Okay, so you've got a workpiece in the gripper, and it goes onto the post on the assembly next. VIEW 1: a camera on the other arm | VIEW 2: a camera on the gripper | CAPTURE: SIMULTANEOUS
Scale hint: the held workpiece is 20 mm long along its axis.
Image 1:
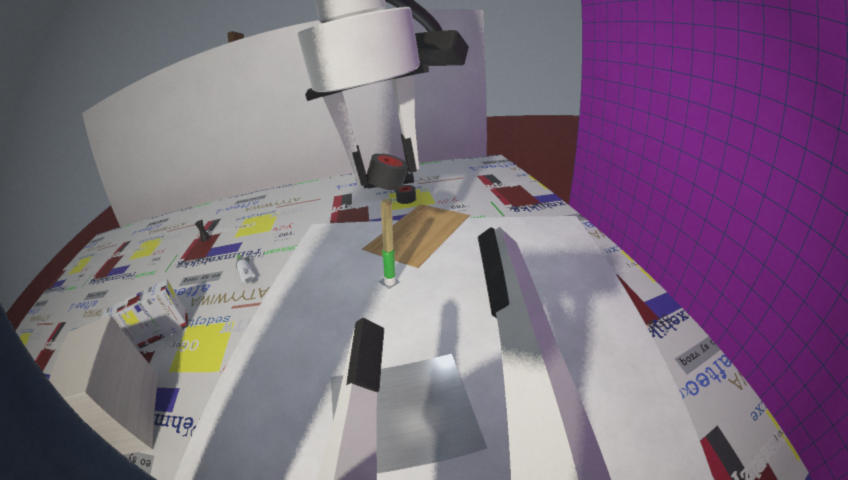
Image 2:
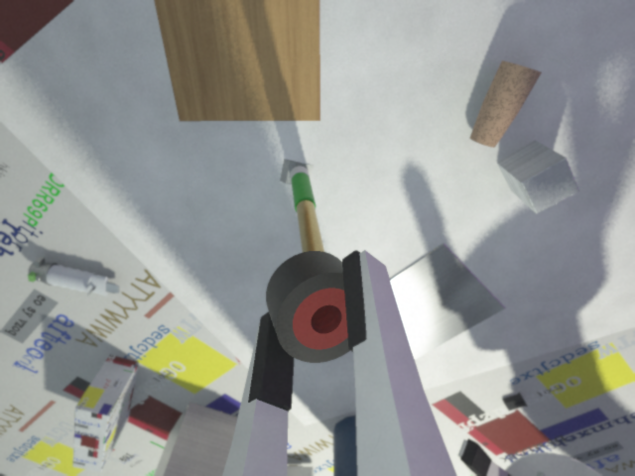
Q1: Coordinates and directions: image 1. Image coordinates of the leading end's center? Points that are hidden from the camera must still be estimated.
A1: [384, 181]
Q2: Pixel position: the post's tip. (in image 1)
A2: [386, 200]
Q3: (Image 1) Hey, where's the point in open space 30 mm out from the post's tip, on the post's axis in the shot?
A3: [384, 169]
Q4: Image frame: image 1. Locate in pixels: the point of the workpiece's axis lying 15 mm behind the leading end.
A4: [388, 165]
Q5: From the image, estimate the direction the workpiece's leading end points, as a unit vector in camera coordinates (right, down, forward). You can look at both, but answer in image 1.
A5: [-0.31, 0.80, 0.51]
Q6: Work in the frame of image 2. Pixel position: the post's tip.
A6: [316, 271]
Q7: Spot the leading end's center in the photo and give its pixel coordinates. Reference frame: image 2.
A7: [309, 291]
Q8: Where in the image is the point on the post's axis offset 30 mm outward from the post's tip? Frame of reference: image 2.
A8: [326, 327]
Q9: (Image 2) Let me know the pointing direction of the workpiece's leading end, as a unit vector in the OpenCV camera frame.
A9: [-0.30, -0.32, 0.90]
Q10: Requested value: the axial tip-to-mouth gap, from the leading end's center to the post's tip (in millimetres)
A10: 15.9 mm
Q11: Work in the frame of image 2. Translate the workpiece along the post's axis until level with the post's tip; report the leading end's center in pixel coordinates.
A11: [305, 264]
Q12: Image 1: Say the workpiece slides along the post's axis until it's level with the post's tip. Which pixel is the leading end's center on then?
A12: [384, 197]
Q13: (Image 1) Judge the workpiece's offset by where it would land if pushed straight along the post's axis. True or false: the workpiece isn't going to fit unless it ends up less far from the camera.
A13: True
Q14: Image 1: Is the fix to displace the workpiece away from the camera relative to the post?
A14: No
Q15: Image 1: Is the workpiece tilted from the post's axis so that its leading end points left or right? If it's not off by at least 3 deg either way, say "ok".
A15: Left
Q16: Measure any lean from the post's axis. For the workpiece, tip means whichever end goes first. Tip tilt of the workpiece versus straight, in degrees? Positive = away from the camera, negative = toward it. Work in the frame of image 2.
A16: +12°
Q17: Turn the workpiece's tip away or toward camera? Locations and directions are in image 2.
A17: toward
